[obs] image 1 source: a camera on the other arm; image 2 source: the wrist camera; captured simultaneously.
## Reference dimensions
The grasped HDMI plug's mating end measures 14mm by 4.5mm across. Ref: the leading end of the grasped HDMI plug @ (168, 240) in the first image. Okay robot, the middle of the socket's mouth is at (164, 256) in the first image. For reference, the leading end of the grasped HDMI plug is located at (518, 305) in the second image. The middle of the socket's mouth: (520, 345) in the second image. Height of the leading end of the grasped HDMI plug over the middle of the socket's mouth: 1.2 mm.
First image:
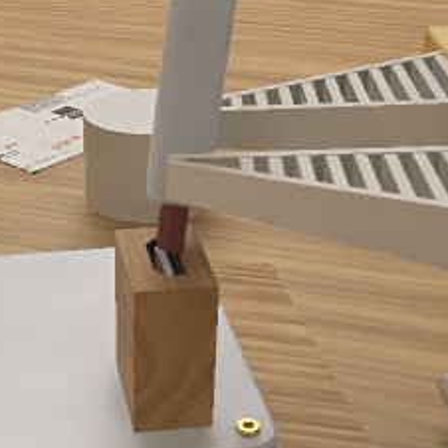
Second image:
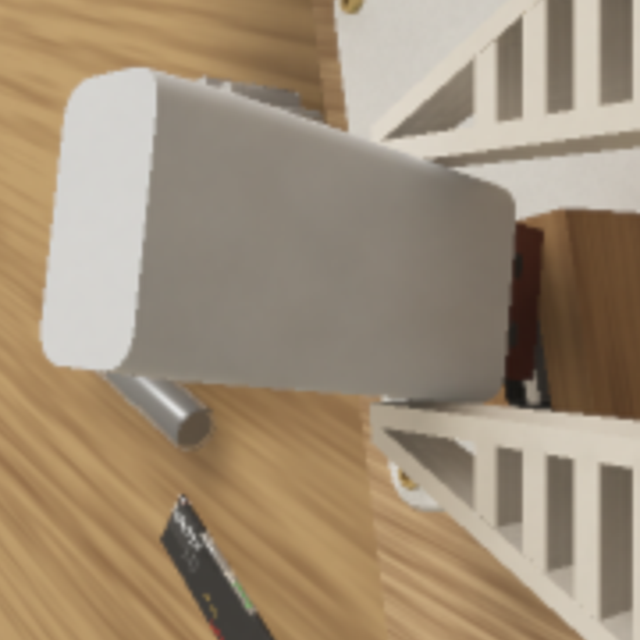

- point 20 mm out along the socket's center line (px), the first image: (166, 145)

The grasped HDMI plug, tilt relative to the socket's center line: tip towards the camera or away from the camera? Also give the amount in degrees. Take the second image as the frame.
away, 7°
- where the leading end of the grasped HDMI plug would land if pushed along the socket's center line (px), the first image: (168, 246)
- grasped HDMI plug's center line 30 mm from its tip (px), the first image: (192, 64)
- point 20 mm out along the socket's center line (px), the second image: (368, 354)
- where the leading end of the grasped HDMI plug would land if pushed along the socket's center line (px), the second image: (526, 305)

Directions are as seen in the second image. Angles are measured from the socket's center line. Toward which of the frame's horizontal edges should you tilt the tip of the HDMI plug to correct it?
Toward the top edge

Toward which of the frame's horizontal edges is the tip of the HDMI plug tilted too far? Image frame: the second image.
Toward the bottom edge

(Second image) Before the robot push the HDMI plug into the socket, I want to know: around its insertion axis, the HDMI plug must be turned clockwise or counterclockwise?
Counterclockwise
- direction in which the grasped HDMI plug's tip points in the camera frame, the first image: [-0.09, 0.89, 0.45]
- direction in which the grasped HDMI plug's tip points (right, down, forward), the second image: [0.71, 0.12, 0.69]
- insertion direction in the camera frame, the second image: [0.79, 0.00, 0.61]
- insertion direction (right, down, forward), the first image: [0.03, 0.83, 0.55]

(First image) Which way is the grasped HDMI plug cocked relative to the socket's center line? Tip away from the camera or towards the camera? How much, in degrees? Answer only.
towards, 7°

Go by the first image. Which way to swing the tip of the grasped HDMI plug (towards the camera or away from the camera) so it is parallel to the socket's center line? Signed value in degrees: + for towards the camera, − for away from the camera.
-7
